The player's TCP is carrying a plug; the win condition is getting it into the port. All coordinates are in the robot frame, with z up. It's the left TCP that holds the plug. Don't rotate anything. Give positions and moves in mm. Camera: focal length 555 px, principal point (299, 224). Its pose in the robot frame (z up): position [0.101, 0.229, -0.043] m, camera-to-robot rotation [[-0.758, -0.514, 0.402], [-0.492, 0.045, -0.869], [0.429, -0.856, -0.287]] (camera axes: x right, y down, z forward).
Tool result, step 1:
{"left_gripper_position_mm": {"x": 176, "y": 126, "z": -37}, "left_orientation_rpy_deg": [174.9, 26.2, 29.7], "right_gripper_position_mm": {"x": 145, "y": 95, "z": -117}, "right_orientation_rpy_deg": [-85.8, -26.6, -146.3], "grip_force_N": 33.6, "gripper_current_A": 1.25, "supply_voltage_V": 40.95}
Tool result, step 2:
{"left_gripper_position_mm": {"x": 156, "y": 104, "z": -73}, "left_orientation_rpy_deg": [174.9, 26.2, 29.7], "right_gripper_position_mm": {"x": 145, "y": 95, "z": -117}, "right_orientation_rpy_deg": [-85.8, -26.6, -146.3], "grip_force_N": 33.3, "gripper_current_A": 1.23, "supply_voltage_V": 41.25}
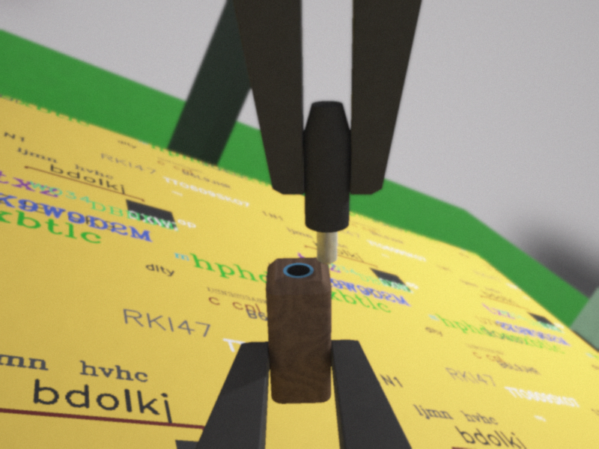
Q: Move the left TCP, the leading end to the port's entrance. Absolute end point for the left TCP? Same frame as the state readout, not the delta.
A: {"x": 160, "y": 108, "z": -78}

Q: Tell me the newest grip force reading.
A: 33.3 N

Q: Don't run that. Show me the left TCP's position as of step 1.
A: {"x": 176, "y": 126, "z": -37}
